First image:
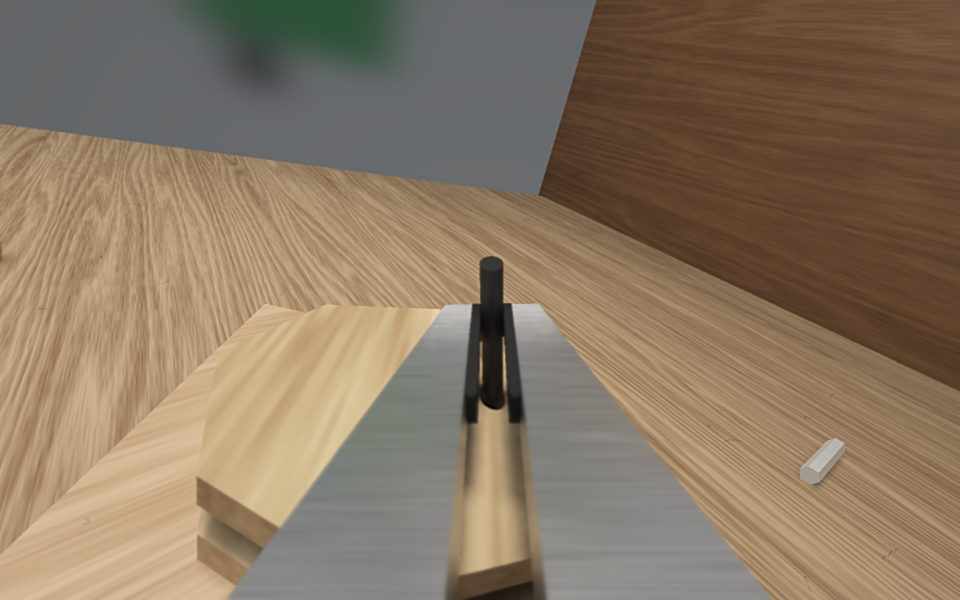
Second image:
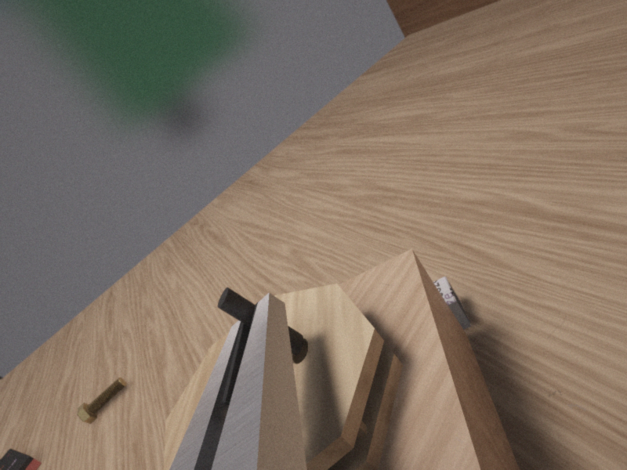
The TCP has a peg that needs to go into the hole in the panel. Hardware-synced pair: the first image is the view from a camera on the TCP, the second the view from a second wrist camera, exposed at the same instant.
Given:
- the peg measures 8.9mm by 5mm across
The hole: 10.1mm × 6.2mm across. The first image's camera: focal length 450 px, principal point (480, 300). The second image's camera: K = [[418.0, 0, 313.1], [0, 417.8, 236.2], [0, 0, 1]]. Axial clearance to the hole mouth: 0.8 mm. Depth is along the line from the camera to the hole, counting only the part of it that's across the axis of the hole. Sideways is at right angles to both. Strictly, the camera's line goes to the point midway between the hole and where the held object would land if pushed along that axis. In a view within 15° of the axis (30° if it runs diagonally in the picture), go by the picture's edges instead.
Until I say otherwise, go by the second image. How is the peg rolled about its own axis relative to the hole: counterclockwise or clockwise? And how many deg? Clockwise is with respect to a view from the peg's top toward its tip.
1° clockwise

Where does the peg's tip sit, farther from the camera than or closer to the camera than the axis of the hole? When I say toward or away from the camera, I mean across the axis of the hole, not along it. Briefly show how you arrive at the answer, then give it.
The second image: tip at (298, 344), hole at (299, 350)
The first image: tip at (492, 386), hole at (492, 395)
Let g be the gap along the axis, d the offset away from the second image's camera, and s the offset to the right in the second image
s ≈ 1.1 mm
In the second image it looks 1.8 mm out along the axis: 0.82 g + 0.58 d = 1.8
In the first image it looks -0.5 mm across the axis (right is positive): -0.7 d + 0.71 s = -0.5
Solving: g = 0.9 mm, d = 1.8 mm
Answer: Farther

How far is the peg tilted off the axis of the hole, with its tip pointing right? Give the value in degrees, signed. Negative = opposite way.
13
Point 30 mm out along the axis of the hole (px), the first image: (529, 278)
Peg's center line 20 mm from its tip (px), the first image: (491, 310)
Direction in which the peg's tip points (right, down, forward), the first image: [0.02, 0.91, 0.42]
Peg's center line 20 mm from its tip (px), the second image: (251, 314)
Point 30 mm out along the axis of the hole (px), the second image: (244, 291)
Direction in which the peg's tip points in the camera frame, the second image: [0.75, 0.57, 0.34]
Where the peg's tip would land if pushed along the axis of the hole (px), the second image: (299, 346)
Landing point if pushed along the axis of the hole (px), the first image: (492, 389)

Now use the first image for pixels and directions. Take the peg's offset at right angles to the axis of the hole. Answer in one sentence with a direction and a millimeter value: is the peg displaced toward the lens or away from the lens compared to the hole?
It is displaced 2.2 mm away from the lens.

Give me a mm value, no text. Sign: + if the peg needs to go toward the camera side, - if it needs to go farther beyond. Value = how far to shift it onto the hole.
2.2
